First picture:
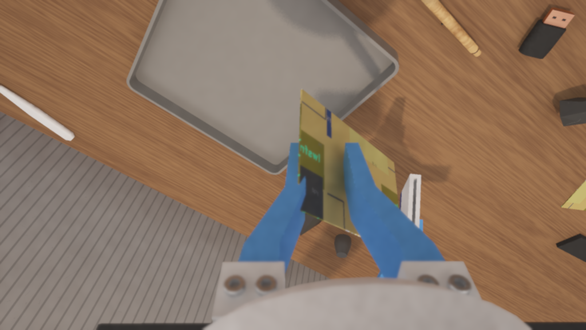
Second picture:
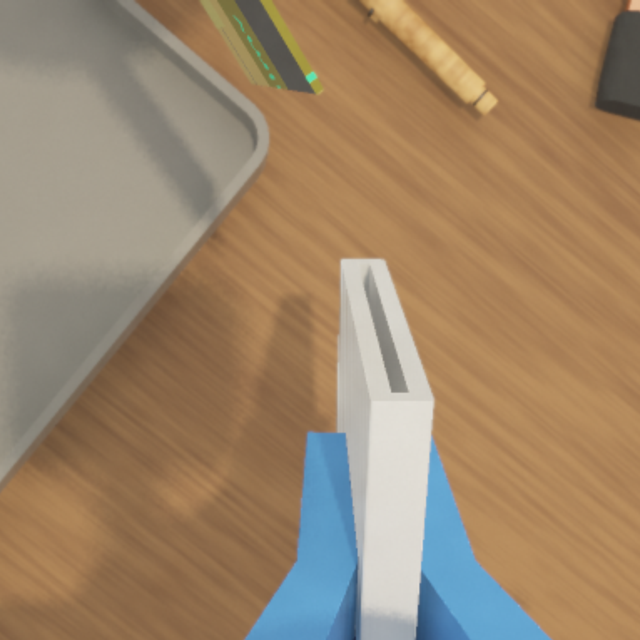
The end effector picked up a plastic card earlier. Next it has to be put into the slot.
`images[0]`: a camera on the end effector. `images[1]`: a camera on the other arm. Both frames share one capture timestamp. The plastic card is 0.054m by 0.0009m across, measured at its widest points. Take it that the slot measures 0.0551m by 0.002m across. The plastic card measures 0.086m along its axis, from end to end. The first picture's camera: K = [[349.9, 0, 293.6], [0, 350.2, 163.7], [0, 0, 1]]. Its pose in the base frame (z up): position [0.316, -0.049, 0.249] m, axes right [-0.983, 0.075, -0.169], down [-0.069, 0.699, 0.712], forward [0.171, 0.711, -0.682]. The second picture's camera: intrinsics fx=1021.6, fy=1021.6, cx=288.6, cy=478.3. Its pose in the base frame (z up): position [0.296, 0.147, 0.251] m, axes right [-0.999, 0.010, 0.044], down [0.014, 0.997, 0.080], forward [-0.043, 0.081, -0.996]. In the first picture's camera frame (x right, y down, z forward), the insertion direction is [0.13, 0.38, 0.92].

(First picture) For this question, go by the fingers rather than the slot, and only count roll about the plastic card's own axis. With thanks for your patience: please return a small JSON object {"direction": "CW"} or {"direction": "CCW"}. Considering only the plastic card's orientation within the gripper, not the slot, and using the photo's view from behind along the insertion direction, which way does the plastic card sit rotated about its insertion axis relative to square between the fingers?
{"direction": "CW"}
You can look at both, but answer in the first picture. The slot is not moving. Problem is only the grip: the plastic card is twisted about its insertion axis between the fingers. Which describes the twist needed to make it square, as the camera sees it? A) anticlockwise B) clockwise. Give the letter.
A
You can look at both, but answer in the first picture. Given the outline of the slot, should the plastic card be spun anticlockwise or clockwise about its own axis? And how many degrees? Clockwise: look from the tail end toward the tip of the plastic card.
clockwise, 10 deg
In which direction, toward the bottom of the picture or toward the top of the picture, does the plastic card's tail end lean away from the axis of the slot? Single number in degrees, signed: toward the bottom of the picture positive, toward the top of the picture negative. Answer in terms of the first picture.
-5
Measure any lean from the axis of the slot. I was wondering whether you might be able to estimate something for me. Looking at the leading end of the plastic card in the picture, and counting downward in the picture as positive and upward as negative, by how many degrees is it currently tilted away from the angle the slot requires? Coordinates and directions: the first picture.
+5°
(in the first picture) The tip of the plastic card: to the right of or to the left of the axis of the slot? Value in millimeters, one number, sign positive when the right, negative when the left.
-13.4
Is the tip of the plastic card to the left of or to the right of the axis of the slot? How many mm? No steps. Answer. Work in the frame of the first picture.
left, 13.4 mm
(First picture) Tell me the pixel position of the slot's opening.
(413, 219)
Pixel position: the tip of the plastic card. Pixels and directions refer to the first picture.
(398, 206)
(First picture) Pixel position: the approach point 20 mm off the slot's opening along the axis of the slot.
(419, 210)
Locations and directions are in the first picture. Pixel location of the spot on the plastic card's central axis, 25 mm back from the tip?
(375, 192)
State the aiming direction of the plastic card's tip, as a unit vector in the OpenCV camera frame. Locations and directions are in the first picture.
[0.65, 0.36, 0.67]
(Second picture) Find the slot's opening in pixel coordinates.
(378, 316)
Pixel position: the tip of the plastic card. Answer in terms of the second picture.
(281, 87)
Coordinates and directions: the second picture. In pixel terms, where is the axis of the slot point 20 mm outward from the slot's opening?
(386, 165)
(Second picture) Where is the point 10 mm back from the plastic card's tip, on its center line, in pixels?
(235, 11)
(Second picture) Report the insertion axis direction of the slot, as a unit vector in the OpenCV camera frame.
[-0.01, 0.89, 0.45]
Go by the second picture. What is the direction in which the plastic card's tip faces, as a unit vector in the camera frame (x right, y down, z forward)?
[0.54, 0.74, 0.39]
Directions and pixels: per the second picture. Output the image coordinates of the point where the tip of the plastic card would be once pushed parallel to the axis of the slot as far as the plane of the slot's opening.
(280, 319)
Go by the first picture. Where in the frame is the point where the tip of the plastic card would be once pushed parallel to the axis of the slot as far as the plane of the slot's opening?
(391, 218)
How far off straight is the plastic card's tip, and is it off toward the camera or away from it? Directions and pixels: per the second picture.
3°, away from the camera
